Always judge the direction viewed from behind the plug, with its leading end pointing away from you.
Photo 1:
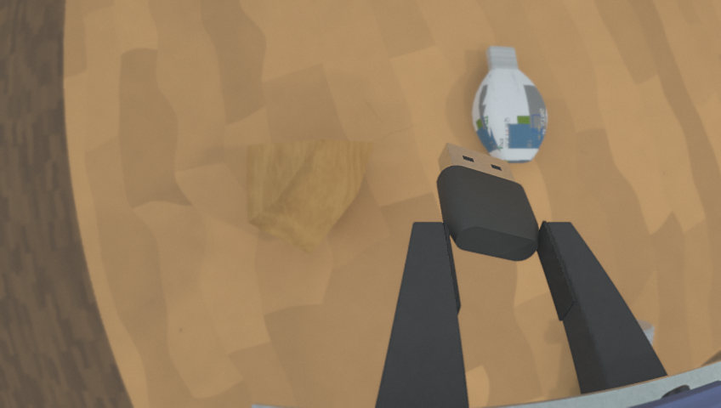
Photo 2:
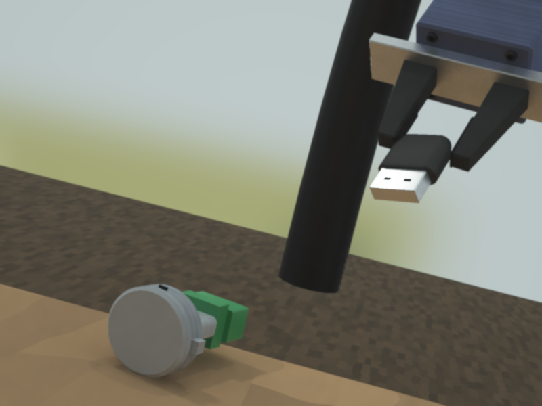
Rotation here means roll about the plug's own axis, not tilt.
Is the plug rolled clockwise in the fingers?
yes
